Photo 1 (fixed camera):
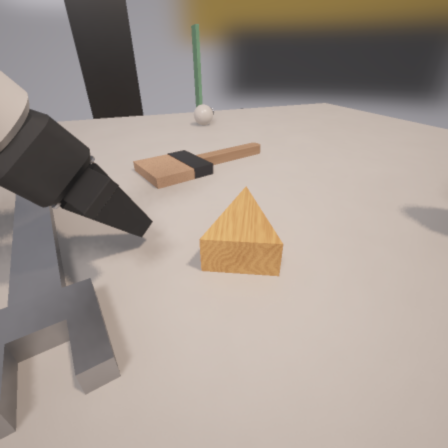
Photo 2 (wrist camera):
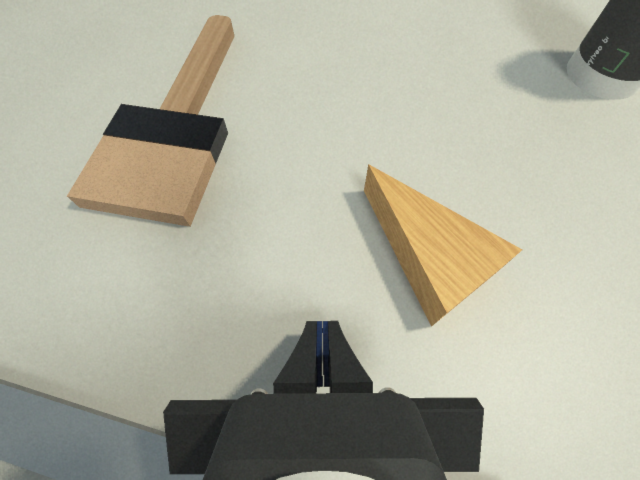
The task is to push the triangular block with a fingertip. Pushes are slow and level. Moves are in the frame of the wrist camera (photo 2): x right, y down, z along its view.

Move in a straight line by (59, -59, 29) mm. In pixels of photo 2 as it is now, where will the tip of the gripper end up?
(433, 207)

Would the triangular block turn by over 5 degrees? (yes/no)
yes

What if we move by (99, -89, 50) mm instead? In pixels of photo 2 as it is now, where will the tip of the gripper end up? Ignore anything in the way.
(490, 160)

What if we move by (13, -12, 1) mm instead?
(350, 306)

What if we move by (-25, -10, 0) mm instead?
(266, 312)

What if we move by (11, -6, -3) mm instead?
(347, 321)
